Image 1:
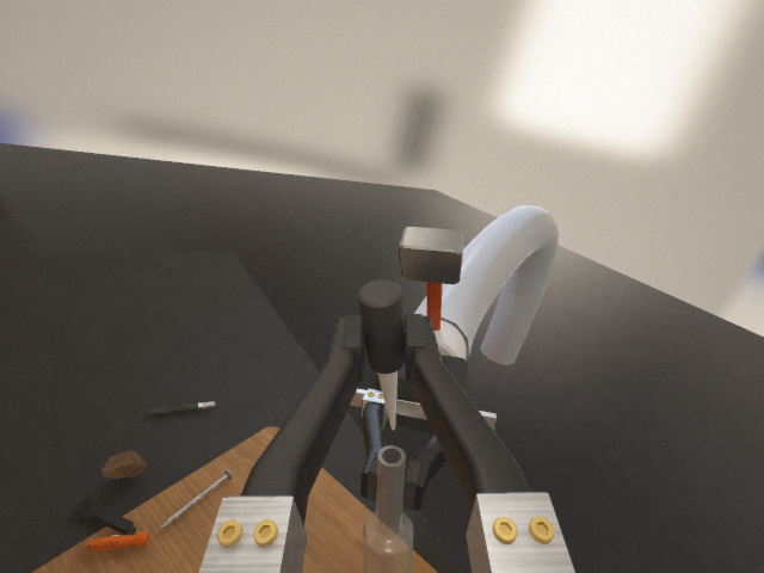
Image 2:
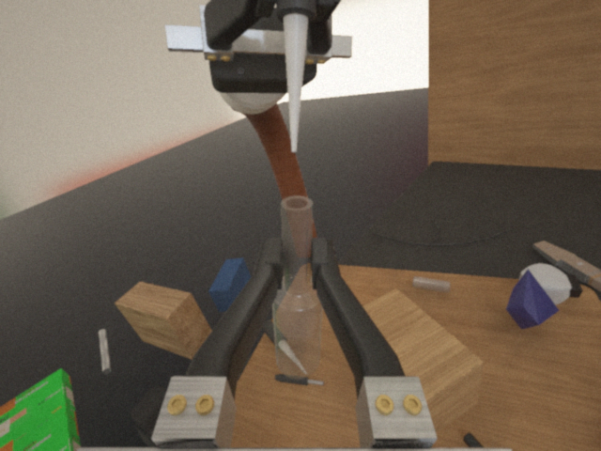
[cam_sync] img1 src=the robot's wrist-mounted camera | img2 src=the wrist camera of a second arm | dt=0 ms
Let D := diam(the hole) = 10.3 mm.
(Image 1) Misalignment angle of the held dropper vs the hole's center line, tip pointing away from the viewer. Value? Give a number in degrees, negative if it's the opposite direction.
17

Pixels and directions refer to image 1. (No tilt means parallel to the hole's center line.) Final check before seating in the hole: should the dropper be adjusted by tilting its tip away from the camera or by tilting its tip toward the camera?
It should be adjusted by tilting its tip 17° toward the camera.

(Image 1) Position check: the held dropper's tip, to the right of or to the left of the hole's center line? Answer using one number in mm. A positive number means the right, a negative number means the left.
0

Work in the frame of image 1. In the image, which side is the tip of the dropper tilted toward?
Right

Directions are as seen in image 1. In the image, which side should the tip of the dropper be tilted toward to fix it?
Left

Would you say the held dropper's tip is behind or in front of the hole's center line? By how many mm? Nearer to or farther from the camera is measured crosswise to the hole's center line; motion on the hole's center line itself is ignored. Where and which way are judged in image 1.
5 mm in front

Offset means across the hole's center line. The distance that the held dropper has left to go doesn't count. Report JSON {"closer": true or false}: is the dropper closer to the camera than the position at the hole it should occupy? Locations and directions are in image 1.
{"closer": true}

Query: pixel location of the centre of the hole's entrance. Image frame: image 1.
(391, 455)

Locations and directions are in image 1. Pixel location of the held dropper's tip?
(393, 428)

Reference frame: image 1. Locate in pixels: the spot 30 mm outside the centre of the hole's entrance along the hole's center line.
(393, 410)

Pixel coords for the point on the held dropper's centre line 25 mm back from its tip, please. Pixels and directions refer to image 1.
(390, 398)

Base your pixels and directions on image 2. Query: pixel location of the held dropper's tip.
(293, 151)

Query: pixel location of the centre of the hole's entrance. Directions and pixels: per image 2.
(296, 203)

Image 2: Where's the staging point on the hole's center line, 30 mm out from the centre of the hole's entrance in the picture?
(296, 138)

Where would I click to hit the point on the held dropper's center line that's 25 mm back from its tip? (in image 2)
(294, 90)

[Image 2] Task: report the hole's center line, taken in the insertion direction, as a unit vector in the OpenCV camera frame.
[0.00, 0.85, 0.53]

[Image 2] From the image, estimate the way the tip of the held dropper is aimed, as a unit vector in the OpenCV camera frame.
[-0.02, 0.97, 0.25]

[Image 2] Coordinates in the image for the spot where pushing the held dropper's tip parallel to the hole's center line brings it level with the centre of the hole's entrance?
(294, 198)

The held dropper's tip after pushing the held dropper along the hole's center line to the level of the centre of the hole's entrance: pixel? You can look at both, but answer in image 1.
(391, 463)

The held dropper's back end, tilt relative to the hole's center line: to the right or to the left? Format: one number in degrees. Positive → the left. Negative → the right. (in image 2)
-1

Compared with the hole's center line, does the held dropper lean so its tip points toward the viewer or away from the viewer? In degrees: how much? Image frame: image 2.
18° toward

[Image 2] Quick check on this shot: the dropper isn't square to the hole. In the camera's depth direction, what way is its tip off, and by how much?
Toward the camera, 18°
